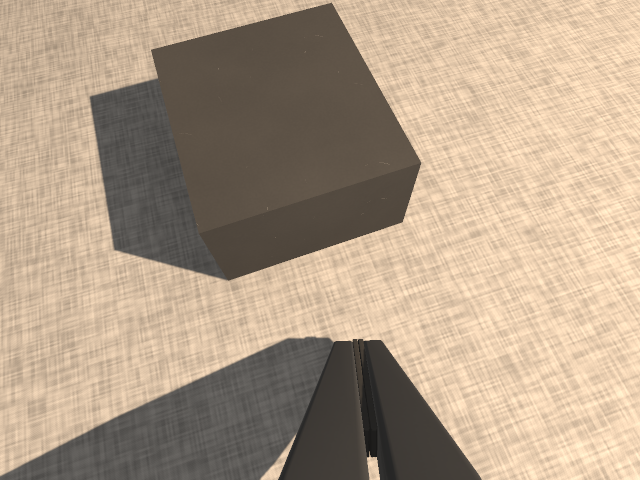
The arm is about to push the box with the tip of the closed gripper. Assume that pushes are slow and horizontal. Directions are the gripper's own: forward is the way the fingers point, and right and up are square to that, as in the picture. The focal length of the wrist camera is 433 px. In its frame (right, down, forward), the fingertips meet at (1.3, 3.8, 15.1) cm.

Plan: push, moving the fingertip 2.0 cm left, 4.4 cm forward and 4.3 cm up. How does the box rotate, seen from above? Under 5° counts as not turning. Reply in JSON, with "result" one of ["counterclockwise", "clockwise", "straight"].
{"result": "straight"}

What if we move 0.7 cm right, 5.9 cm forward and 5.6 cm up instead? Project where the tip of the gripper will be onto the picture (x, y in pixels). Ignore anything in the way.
(362, 160)

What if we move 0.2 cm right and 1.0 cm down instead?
(363, 373)

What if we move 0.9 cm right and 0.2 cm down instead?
(383, 355)

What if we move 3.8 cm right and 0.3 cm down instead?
(467, 356)
